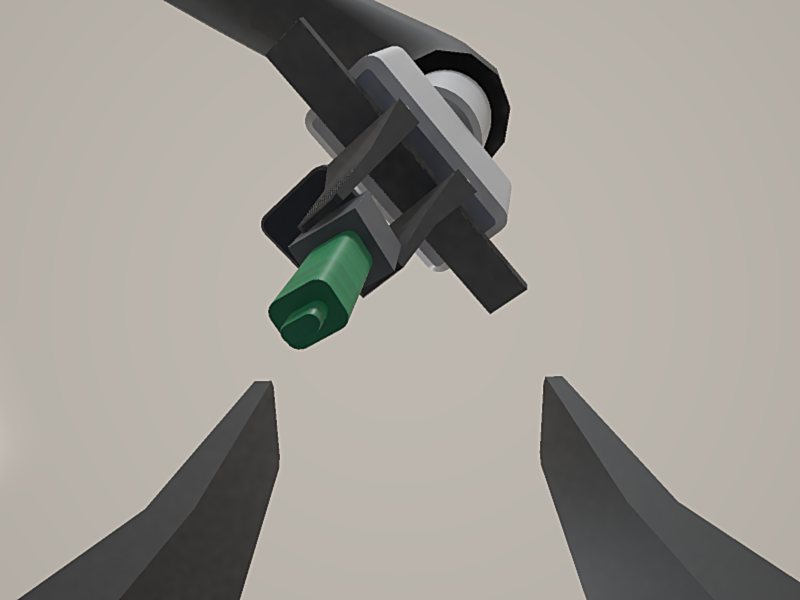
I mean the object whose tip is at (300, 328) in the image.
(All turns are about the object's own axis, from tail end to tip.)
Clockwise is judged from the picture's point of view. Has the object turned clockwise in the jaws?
yes

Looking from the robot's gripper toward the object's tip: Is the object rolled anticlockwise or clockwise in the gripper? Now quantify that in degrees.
anticlockwise, 10°

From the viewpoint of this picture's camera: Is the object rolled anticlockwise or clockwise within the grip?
clockwise

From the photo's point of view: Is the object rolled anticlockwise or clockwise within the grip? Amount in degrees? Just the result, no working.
clockwise, 10°
